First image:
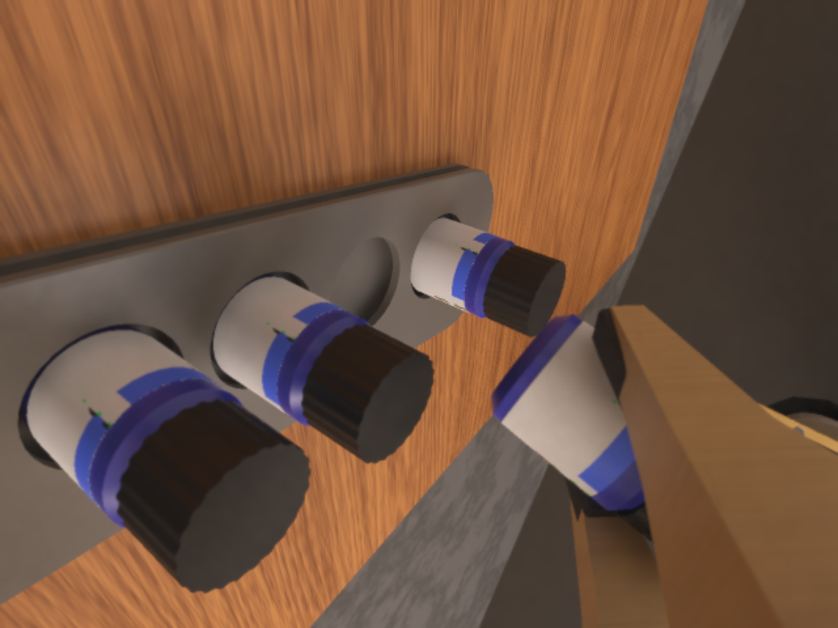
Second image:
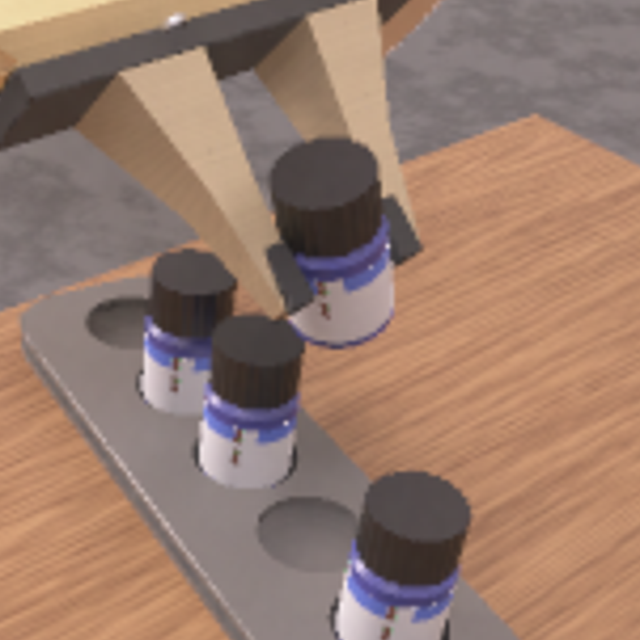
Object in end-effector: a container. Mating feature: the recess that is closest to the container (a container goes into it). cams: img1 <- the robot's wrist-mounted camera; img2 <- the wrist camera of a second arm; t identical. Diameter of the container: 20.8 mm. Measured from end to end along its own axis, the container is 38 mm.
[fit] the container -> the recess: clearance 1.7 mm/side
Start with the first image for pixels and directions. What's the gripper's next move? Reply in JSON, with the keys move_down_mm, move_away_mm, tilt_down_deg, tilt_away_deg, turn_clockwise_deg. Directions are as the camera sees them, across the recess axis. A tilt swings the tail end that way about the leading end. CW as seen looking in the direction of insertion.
{"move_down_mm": 0.4, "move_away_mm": 16.5, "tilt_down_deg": -13, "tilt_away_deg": -13, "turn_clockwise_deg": 0}
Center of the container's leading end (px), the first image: [523, 357]
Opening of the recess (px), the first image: [367, 287]
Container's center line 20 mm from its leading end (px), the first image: [628, 439]
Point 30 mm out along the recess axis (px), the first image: [477, 339]
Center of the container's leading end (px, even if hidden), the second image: [343, 317]
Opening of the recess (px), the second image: [312, 533]
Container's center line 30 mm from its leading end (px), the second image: [327, 204]
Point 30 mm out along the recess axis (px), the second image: [331, 424]
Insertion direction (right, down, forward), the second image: [-0.05, 0.74, 0.67]
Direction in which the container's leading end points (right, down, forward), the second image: [0.20, 0.58, 0.79]
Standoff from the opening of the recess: 44.9 mm
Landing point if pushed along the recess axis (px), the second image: [314, 483]
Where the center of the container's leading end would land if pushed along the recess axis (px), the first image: [325, 266]

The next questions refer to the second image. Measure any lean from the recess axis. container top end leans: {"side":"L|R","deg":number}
{"side":"L","deg":12.0}
